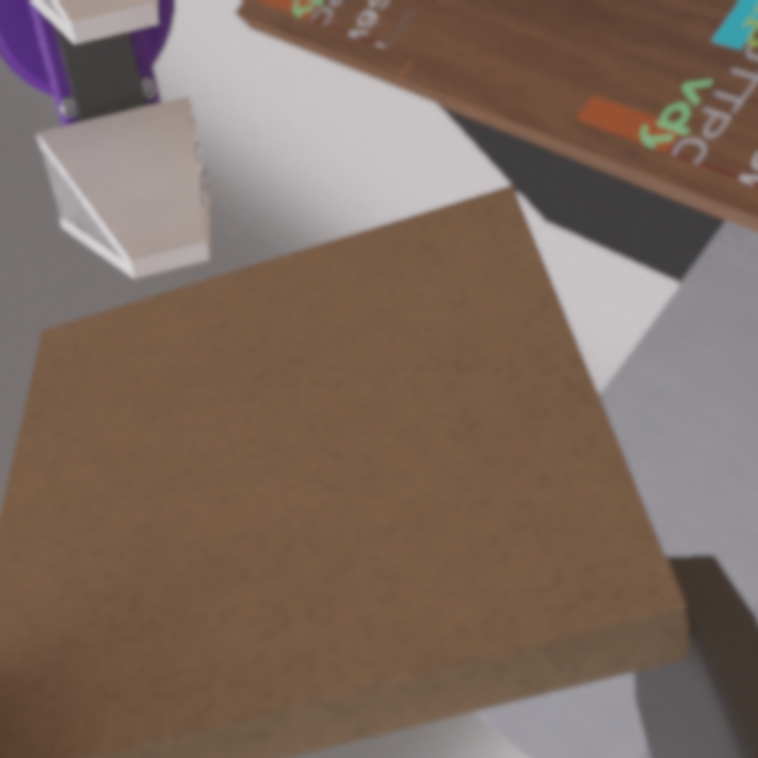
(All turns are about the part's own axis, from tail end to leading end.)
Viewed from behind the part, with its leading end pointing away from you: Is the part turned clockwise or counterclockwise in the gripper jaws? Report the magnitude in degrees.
counterclockwise, 16°
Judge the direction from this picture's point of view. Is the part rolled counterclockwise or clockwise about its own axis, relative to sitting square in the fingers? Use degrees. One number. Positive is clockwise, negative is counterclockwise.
-16
